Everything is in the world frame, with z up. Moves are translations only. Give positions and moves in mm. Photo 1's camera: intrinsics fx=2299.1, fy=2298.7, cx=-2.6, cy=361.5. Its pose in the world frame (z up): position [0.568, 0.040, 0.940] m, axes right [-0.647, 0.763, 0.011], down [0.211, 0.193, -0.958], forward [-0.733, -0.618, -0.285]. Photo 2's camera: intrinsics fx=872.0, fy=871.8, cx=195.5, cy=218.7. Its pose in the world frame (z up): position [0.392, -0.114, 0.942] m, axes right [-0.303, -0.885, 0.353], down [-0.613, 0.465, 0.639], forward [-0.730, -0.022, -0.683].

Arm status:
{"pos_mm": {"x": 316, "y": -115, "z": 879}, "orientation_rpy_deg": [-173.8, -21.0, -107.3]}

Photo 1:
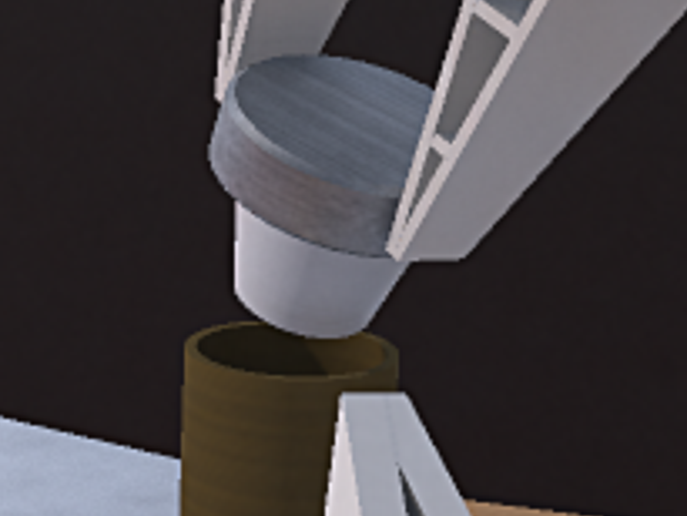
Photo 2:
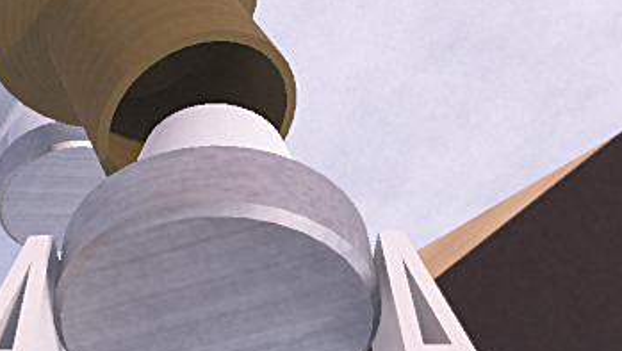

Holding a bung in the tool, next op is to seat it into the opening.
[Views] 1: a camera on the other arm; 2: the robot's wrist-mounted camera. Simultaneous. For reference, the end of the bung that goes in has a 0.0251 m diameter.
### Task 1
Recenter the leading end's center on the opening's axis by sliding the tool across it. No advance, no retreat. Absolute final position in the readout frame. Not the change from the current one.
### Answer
{"x": 316, "y": -116, "z": 879}
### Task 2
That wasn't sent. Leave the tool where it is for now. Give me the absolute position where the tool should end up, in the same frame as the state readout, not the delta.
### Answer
{"x": 316, "y": -115, "z": 879}
